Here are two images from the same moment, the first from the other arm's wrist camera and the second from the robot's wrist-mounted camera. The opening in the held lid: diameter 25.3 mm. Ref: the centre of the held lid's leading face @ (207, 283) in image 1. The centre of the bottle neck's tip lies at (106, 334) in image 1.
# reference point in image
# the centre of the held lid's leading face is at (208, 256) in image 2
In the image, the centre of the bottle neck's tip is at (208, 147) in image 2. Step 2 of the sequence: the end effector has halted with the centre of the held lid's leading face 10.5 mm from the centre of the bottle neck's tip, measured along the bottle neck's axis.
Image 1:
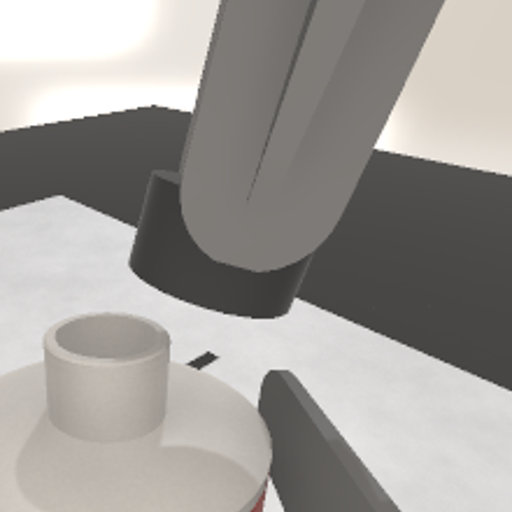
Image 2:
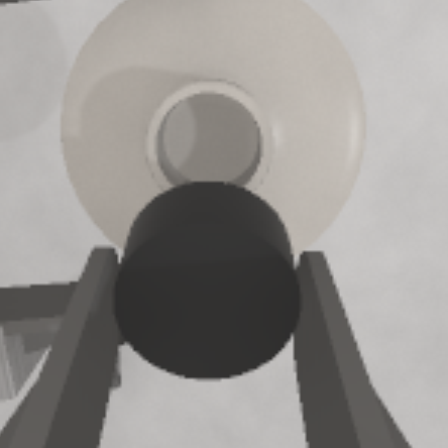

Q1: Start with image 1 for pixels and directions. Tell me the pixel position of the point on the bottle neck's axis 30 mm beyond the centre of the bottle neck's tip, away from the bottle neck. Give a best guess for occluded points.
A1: (106, 163)

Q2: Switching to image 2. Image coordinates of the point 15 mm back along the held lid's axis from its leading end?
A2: (206, 305)

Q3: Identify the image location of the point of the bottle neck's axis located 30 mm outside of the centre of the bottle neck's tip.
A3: (202, 173)

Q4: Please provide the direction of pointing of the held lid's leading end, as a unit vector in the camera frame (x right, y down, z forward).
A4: [0.03, -0.48, 0.88]

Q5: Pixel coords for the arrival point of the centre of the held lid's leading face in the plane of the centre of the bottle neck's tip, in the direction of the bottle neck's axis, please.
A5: (209, 240)

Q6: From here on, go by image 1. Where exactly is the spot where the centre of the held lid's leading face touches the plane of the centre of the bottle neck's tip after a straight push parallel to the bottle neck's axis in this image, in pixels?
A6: (202, 338)

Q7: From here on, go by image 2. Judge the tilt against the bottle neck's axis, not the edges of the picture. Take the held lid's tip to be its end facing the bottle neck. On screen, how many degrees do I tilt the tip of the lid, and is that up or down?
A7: 13°, down

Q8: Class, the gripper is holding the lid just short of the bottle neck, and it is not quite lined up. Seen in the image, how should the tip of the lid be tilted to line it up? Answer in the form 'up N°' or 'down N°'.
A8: down 13°
